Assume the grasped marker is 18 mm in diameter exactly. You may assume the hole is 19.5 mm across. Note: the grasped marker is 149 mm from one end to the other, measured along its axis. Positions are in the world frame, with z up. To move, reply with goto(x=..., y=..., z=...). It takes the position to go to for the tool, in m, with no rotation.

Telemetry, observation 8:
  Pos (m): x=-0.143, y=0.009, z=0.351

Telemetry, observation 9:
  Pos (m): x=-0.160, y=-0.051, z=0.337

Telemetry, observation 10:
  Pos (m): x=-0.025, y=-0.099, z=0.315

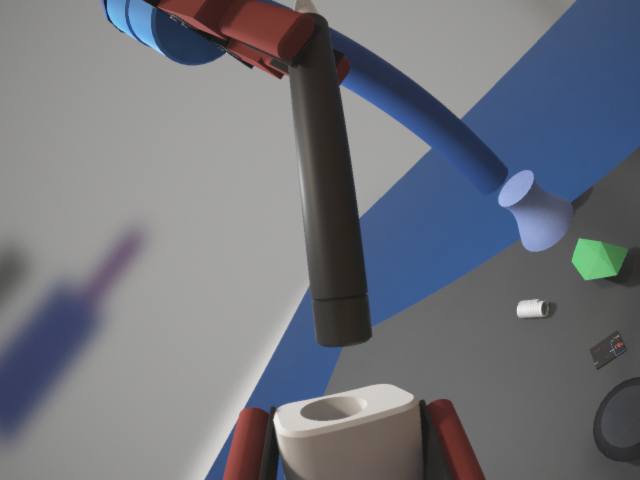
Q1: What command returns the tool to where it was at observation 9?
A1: goto(x=-0.160, y=-0.051, z=0.337)
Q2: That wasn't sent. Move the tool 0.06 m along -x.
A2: goto(x=-0.085, y=-0.099, z=0.315)
